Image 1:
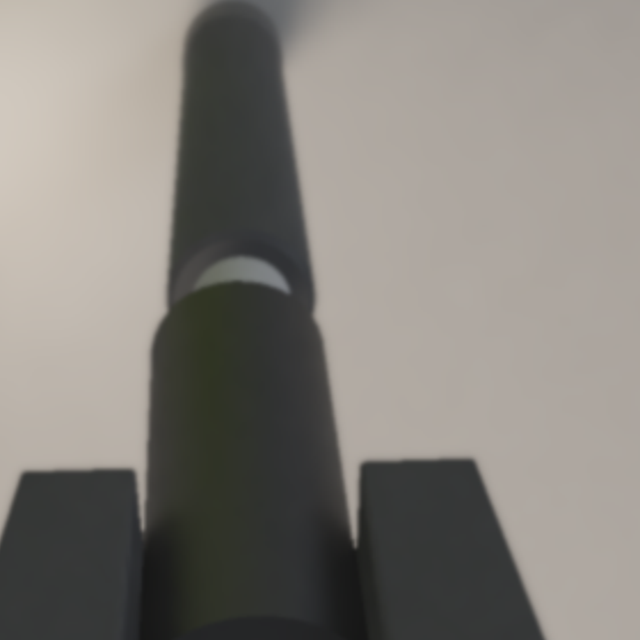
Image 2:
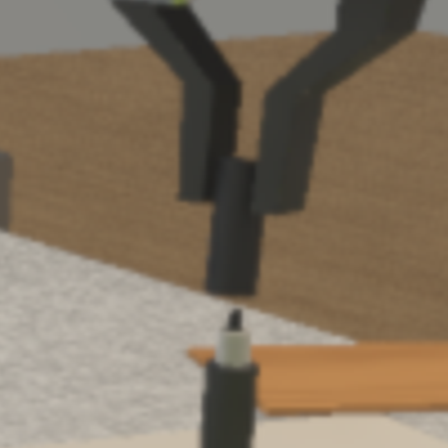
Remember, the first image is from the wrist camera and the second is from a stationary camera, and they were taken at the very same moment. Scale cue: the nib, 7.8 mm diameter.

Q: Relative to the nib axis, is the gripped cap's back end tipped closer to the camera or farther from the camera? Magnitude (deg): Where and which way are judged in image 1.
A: 6 degrees farther
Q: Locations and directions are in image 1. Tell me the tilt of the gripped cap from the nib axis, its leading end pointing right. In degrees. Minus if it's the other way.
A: -1
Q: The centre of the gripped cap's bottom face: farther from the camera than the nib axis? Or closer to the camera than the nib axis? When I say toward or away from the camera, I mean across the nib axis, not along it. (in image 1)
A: Closer
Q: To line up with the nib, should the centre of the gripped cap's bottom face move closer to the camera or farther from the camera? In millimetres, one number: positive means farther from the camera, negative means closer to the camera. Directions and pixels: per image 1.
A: +4
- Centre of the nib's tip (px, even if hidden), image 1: (243, 378)
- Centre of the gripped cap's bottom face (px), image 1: (237, 354)
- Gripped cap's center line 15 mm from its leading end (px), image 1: (245, 501)
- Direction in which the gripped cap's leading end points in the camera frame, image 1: [-0.03, -0.65, 0.76]
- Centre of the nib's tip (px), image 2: (235, 309)
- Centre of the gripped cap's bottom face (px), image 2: (230, 294)
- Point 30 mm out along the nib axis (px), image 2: (245, 176)
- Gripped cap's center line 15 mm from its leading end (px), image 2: (237, 226)
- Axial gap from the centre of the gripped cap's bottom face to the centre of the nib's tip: 4 mm
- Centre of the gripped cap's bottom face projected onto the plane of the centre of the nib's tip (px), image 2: (228, 312)
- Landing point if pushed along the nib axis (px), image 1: (236, 325)
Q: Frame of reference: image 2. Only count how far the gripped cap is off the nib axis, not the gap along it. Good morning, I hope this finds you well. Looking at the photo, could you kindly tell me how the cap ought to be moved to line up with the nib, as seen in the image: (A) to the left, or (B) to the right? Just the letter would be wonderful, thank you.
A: B
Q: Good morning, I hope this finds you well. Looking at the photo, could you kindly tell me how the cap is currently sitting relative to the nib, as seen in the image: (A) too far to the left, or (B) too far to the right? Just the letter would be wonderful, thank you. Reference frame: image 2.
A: A
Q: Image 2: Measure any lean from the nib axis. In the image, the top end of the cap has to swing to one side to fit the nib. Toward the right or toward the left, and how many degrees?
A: Toward the left, 2°
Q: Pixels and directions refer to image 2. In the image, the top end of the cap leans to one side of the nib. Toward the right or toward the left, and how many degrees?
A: Toward the right, 2°
